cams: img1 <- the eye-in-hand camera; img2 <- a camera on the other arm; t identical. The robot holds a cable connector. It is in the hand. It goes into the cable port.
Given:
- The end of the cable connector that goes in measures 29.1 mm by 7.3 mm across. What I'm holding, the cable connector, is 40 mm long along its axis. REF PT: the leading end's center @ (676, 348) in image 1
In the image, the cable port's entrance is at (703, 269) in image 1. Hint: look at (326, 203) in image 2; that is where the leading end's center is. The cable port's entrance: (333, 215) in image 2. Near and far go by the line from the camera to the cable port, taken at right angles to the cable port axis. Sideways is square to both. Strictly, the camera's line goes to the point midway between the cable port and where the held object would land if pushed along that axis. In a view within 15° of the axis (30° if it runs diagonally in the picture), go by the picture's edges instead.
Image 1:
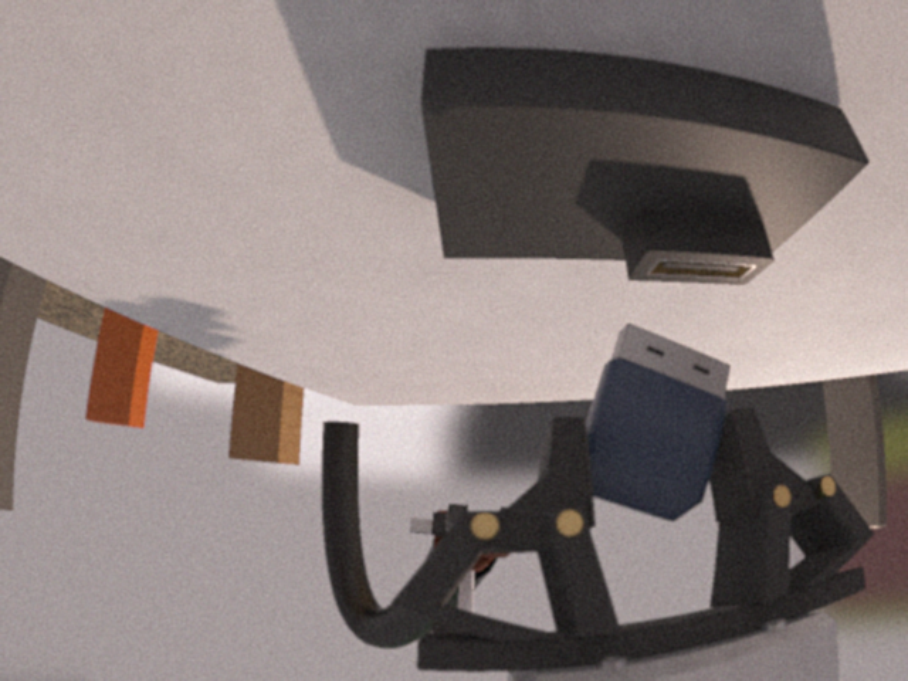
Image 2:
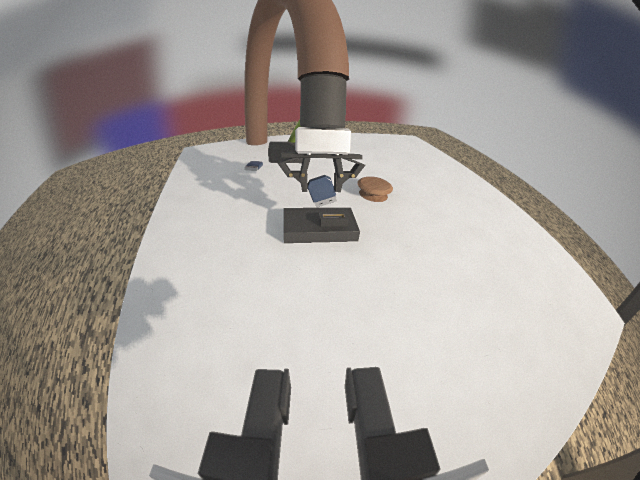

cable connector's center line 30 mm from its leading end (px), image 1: (643, 468)
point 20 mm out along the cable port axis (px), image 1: (716, 342)
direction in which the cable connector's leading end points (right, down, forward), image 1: [0.37, -0.89, 0.25]
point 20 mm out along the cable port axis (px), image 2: (335, 203)
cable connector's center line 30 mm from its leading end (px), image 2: (319, 184)
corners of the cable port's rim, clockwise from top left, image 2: (322, 214), (343, 214), (344, 217), (323, 217)
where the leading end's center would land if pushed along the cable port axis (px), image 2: (325, 216)
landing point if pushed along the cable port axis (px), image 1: (663, 268)

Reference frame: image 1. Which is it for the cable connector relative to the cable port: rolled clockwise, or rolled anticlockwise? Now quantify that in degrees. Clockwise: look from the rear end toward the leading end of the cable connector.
clockwise, 1 degree

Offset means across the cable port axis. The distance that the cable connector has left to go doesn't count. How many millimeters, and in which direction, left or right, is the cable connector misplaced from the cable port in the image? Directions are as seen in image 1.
10.5 mm, left

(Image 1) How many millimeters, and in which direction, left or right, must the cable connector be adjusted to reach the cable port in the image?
10.5 mm, right

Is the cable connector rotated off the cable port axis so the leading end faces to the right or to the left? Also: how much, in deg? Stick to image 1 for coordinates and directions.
right, 18 degrees

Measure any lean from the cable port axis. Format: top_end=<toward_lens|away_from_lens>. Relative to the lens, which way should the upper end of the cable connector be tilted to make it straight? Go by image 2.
top_end=away_from_lens

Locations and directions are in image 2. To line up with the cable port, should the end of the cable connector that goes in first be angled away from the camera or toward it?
toward
